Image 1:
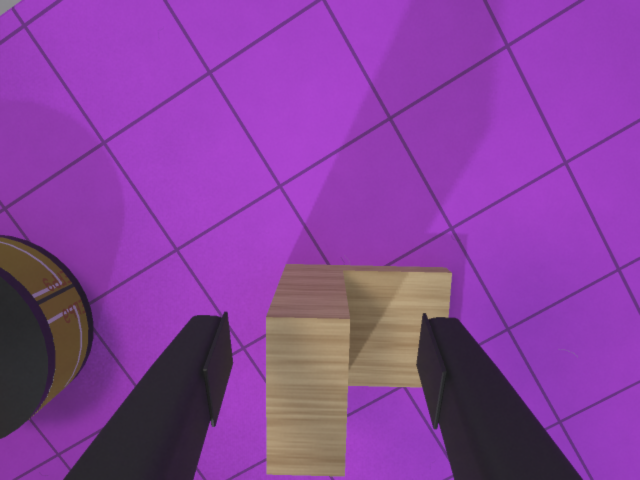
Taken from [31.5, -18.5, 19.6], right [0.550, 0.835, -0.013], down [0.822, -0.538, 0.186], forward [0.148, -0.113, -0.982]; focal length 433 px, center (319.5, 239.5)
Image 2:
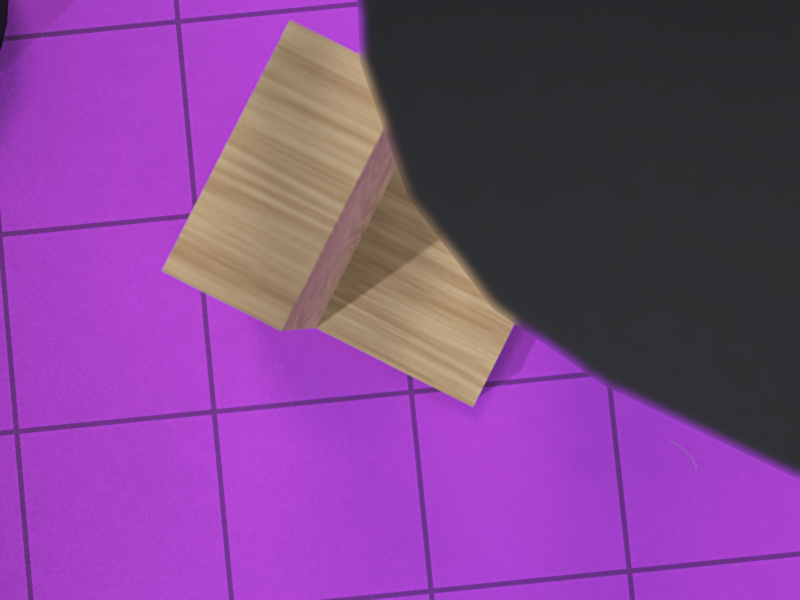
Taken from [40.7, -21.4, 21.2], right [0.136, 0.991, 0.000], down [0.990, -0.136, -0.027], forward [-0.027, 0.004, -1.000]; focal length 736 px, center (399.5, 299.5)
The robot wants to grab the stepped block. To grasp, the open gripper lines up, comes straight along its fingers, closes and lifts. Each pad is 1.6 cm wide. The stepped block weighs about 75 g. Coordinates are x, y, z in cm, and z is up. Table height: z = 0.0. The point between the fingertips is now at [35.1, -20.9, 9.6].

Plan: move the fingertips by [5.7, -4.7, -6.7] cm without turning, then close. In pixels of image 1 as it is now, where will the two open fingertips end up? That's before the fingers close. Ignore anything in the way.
[252, 434] and [360, 435]

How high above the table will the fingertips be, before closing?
2.9 cm

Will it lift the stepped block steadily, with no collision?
No.

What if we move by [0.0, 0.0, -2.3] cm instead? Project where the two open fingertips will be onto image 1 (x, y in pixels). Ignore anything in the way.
[247, 306] and [402, 307]

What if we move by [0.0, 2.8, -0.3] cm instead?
[326, 273] and [514, 275]
